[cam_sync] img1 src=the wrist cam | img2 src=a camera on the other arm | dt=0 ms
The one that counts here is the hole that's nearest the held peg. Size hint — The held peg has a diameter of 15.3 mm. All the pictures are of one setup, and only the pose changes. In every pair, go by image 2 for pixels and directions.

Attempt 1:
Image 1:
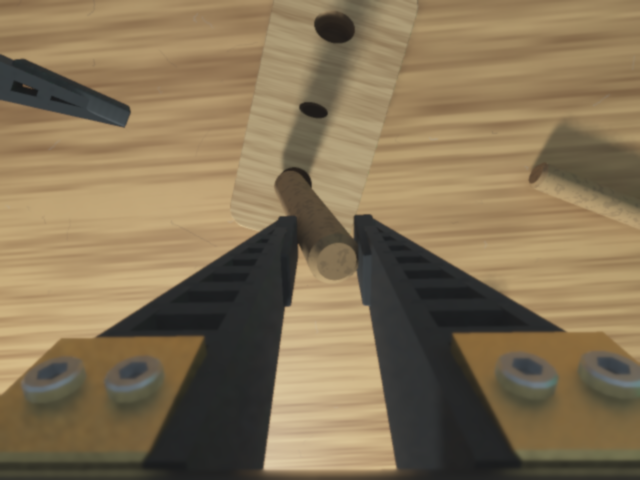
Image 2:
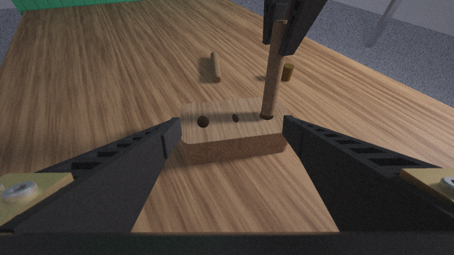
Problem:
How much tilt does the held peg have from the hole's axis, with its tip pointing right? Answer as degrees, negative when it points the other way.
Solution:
6
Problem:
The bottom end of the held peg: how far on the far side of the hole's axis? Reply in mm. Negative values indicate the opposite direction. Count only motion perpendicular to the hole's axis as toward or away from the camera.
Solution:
-1.7
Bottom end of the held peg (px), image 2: (267, 114)
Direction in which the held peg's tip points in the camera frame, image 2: [-0.02, 0.83, 0.55]

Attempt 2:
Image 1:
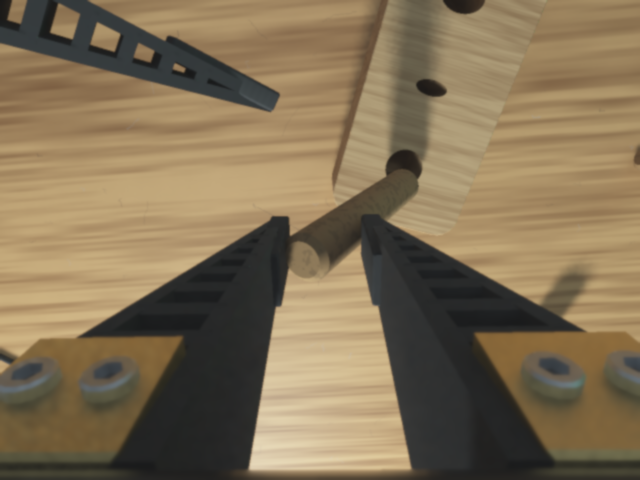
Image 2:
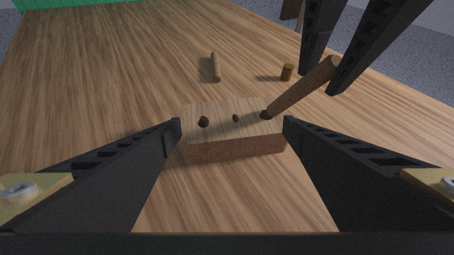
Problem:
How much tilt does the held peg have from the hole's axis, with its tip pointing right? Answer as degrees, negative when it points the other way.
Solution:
-21
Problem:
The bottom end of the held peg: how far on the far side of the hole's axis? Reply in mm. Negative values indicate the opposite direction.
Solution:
5.0
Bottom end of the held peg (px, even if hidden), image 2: (271, 111)
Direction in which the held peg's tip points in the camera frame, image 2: [-0.28, 0.29, 0.91]

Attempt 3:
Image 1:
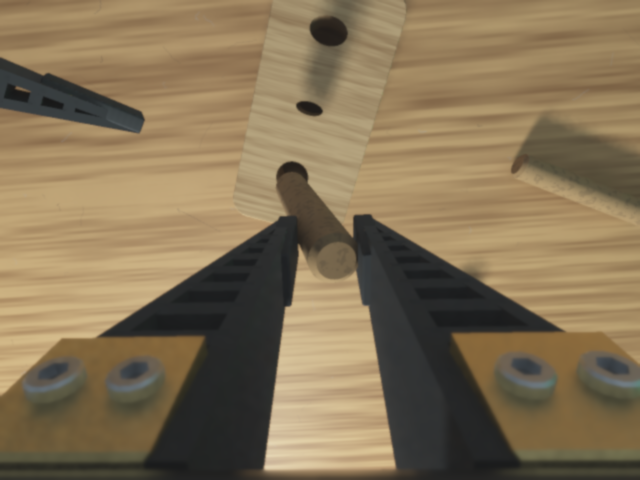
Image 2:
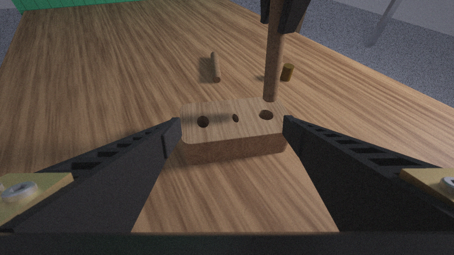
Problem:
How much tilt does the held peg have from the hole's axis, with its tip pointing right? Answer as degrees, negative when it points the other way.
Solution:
8
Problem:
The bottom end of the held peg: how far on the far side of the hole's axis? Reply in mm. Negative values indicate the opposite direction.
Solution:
1.0
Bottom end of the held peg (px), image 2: (269, 100)
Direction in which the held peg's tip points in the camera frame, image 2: [0.04, 0.81, 0.59]

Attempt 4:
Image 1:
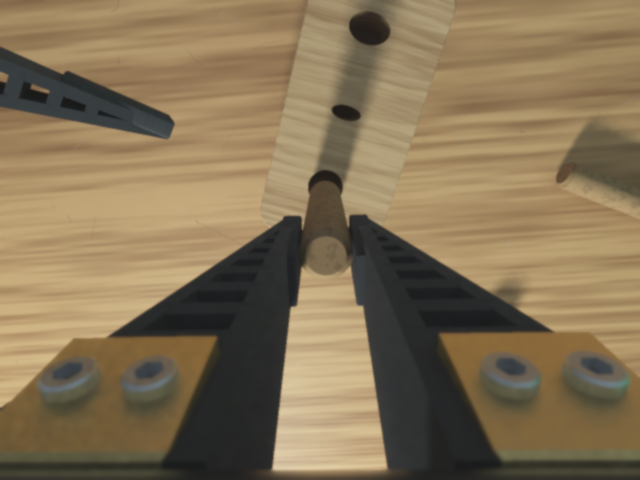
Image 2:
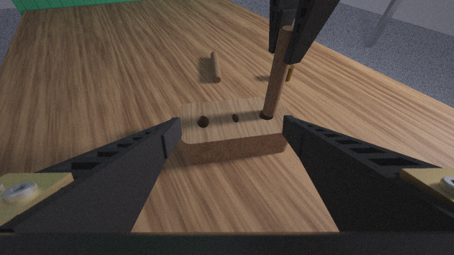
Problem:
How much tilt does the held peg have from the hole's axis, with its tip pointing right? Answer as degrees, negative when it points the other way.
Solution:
2
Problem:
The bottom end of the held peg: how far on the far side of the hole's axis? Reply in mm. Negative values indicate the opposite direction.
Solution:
2.7
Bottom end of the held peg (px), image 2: (268, 113)
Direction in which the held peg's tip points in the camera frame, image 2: [-0.01, 0.67, 0.75]

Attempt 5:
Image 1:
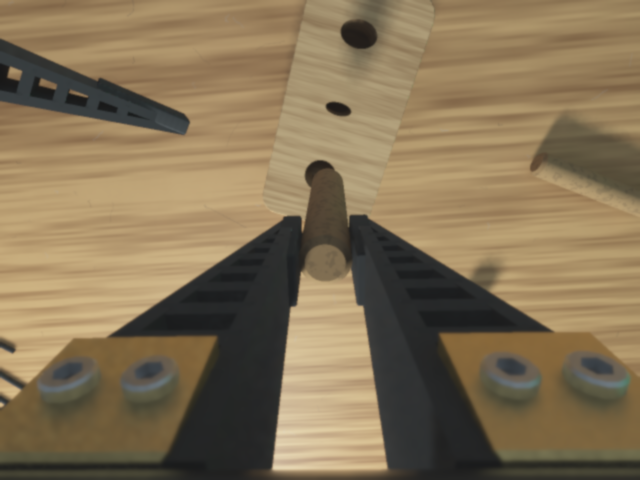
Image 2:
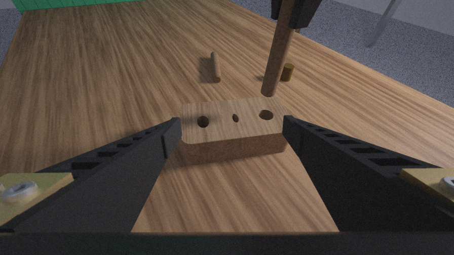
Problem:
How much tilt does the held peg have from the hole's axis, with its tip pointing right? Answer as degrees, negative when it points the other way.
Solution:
-1
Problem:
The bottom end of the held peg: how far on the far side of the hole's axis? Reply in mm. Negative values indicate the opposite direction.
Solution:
1.5
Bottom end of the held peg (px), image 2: (267, 93)
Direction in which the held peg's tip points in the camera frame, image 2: [-0.06, 0.68, 0.73]
